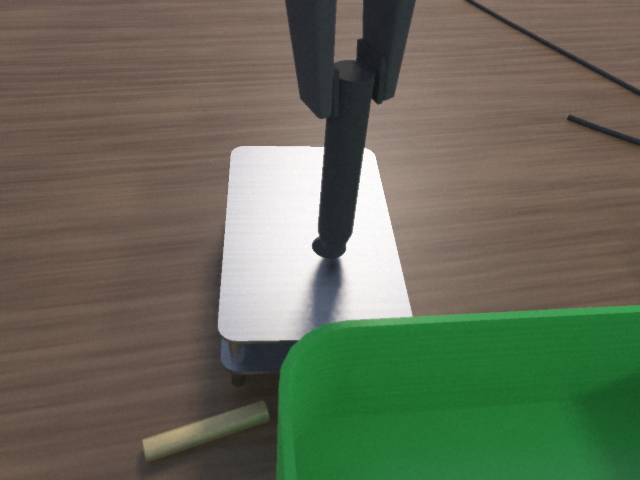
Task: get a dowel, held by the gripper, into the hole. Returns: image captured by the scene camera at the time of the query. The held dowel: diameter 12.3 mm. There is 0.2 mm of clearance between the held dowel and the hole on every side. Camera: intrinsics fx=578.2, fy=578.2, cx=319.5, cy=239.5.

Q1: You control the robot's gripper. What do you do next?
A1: Shift the dowel 1 mm left and 3 mm away from the camera. Then guide it straight in.
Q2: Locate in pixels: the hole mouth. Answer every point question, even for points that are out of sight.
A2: (329, 246)
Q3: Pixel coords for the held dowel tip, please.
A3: (333, 245)
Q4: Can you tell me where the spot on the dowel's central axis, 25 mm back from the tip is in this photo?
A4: (339, 189)
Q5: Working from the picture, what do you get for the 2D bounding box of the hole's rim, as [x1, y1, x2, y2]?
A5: [311, 234, 346, 258]
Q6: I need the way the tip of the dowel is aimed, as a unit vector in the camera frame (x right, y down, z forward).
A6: [-0.06, 0.73, 0.68]
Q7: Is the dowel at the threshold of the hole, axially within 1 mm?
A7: no
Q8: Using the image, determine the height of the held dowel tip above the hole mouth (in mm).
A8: 3
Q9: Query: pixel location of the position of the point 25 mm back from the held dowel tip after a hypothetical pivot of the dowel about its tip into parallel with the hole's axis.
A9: (339, 189)
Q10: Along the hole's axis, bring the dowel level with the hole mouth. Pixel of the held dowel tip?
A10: (332, 252)
